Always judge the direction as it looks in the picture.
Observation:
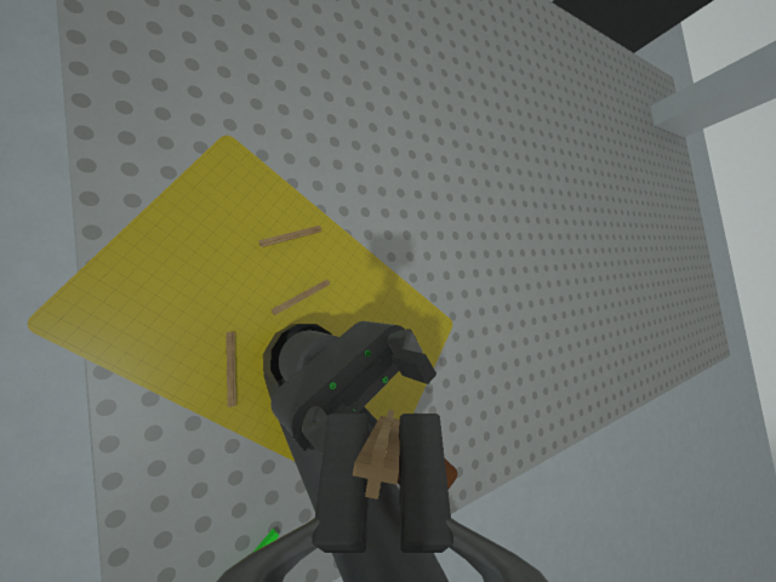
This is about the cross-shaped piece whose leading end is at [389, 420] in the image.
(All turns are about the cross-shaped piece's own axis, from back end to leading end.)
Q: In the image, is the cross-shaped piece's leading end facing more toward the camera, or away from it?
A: Away
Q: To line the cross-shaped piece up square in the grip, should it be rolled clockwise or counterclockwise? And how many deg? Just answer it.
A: Counterclockwise, 10°
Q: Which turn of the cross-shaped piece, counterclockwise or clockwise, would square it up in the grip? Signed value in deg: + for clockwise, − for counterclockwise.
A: -10
